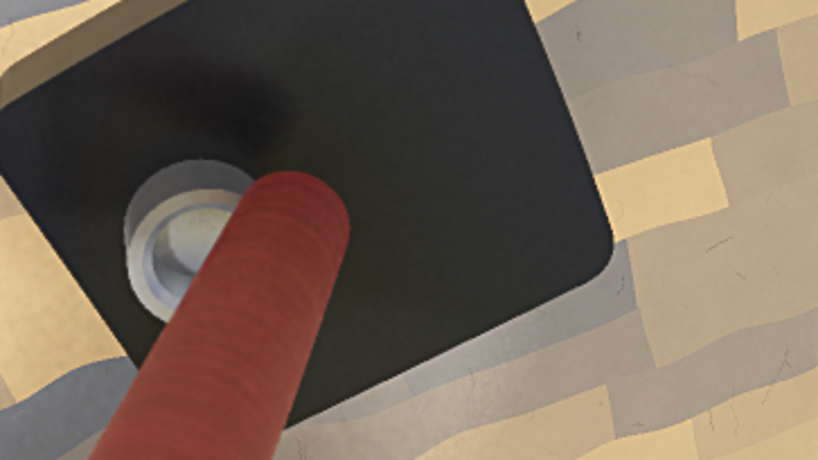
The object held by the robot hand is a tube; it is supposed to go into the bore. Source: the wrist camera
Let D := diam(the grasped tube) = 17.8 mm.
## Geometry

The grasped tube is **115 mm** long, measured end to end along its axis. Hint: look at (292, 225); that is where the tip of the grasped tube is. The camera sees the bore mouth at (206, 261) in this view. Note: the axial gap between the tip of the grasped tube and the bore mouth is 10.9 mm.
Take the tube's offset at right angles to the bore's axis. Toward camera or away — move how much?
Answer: 7 mm away from the camera.
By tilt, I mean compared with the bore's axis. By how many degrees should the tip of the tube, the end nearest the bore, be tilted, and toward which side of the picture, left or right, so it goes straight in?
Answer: 19.0° to the left
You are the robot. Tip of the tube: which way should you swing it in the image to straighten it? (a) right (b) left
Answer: b
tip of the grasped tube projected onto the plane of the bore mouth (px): (281, 197)
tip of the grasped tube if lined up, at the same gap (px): (213, 292)
